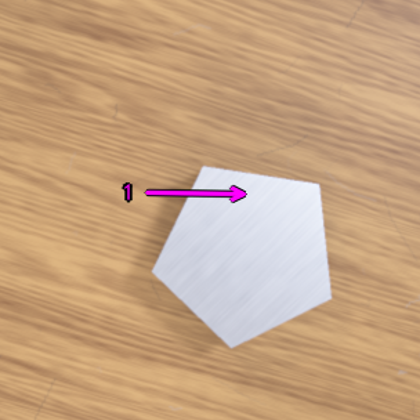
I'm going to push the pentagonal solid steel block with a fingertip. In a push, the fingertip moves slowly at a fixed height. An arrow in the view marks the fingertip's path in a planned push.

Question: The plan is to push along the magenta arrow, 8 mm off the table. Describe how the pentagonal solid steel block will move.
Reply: It slides, and turns clockwise by about 30° (seen from above).
